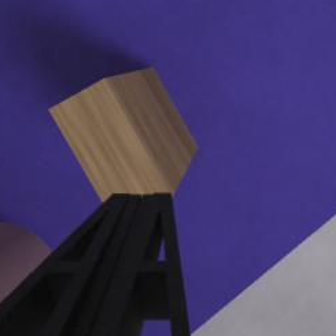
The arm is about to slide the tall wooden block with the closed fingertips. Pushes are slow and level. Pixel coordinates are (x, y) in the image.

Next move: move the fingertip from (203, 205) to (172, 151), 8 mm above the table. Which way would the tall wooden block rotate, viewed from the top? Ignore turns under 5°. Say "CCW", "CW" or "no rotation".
no rotation
